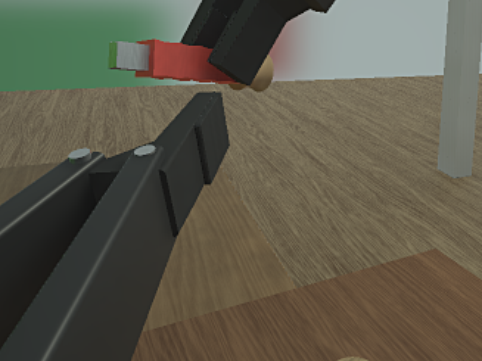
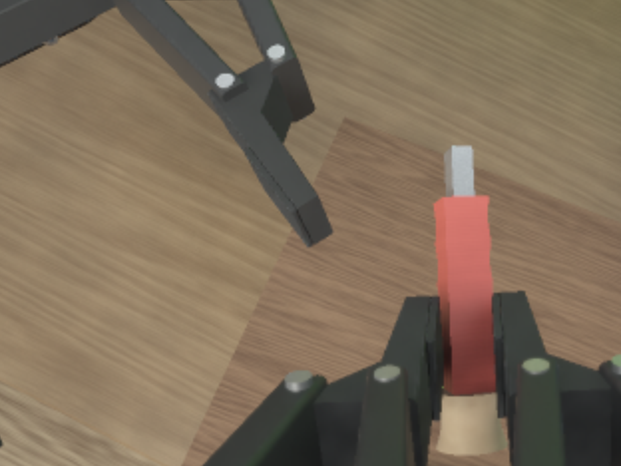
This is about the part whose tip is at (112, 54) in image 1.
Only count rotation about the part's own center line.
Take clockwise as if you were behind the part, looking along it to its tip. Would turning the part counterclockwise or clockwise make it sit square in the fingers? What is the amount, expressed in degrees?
14° counterclockwise
